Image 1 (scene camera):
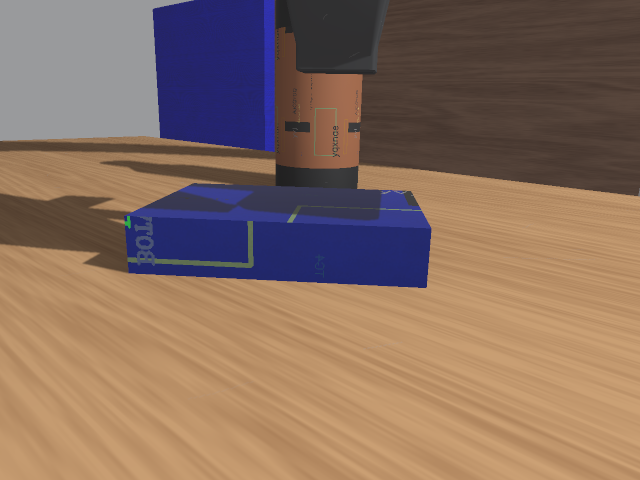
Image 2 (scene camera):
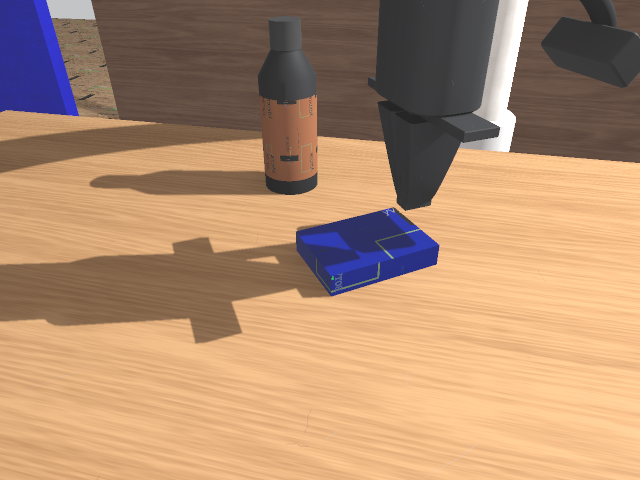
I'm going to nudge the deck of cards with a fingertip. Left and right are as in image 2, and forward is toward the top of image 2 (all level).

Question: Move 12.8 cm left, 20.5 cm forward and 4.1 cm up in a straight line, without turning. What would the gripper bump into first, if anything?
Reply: The bottle
